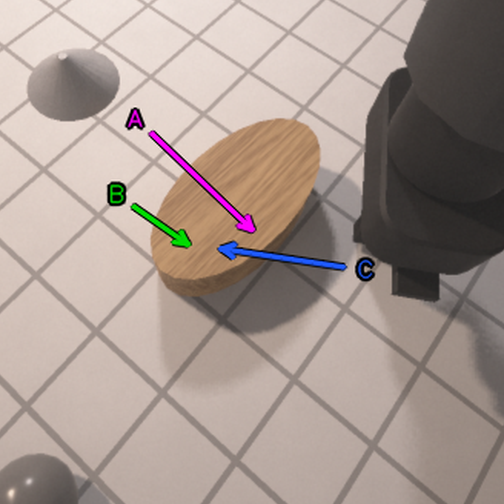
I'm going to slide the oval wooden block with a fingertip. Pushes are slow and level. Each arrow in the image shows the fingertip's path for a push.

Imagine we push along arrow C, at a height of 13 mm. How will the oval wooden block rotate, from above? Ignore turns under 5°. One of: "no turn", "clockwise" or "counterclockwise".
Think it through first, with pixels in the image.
The push goes from [343, 267] to [221, 248].
In the image, it goes mostly left.
The center of mass is at [237, 206].
The push's line passes below the center of mass.
Pushing left, below the center of mass, turns it clockwise.
Answer: clockwise
